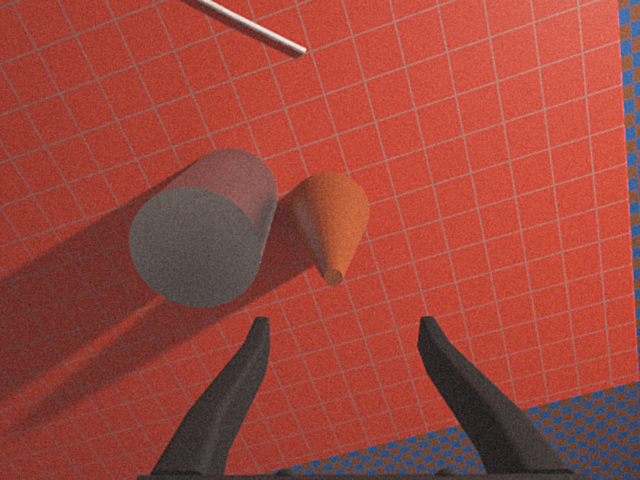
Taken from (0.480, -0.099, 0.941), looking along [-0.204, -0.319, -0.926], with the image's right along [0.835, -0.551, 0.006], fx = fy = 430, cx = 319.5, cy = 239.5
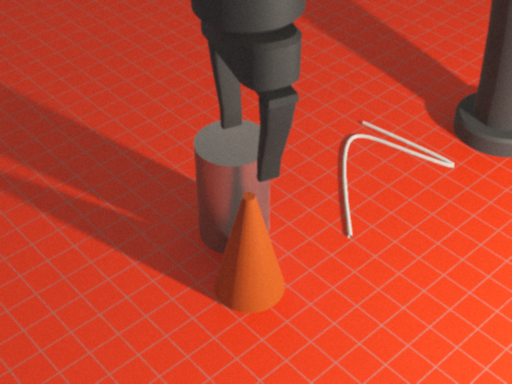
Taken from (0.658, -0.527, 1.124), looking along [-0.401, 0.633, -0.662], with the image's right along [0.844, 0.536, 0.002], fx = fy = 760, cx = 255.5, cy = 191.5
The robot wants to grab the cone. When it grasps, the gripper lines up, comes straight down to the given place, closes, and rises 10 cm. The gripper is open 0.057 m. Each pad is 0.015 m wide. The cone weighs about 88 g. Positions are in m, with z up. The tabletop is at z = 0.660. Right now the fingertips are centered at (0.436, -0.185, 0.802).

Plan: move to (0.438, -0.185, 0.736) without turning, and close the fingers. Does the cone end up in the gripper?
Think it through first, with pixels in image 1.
Open fingertips: (286, 259) and (394, 259)
Their height above the table: 0.076 m
Way in: clear.
The fingers overlap it by 0.021 m from their tips.
Width at the pads: 0.019 m
Once gripped, the pads press on it about 15° from head-on.
Weight: about 88 g
Center of mass: (329, 227), 0.000 m horizontally from the middle of where it's gripped
The pads can hold that.
Answer: Yes.
